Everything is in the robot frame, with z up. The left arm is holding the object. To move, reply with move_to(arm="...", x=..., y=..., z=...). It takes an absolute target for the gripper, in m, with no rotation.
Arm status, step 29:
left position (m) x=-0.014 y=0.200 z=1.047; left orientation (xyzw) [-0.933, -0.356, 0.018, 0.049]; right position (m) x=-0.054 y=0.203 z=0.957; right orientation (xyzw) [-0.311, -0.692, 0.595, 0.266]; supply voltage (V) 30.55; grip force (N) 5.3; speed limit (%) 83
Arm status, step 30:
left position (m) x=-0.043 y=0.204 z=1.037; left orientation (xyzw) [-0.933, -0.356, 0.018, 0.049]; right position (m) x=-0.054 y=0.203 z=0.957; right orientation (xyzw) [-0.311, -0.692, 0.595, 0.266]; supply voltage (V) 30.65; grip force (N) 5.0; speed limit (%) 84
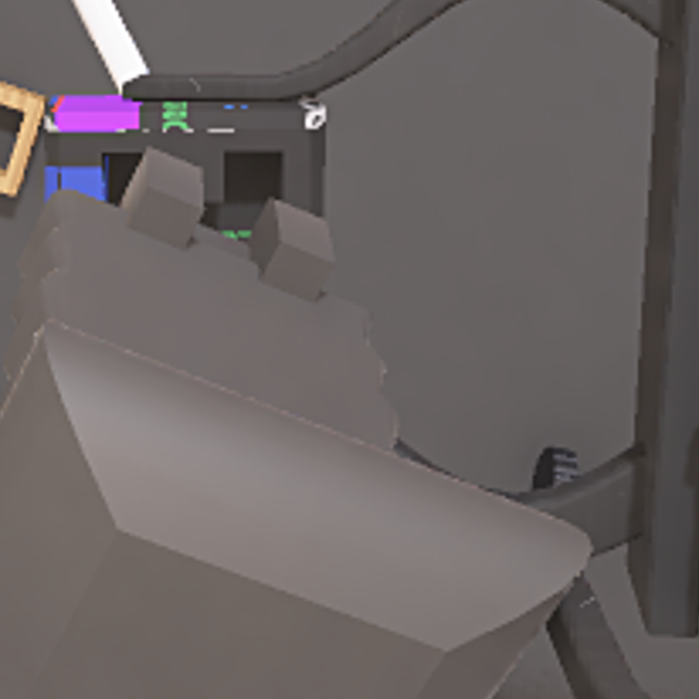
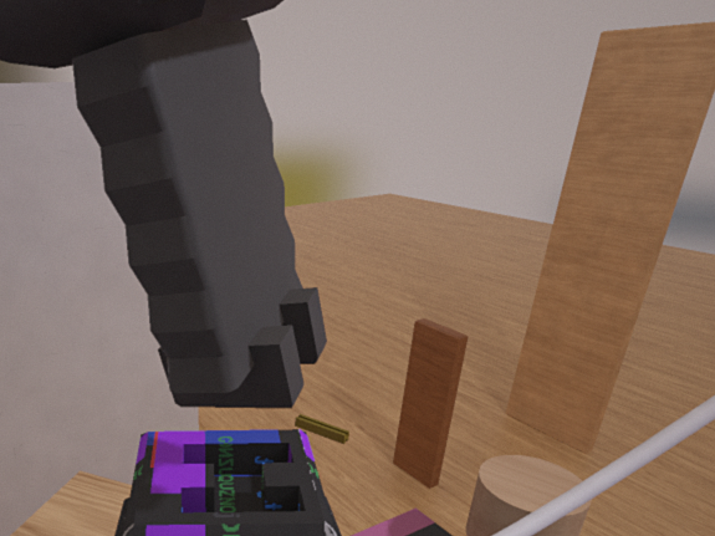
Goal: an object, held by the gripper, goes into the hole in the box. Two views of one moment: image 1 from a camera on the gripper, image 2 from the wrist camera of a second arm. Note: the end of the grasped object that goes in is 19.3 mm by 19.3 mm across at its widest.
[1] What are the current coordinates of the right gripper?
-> x=-0.054 y=0.203 z=0.957

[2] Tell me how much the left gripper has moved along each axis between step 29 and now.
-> x=-0.029 y=0.004 z=-0.010
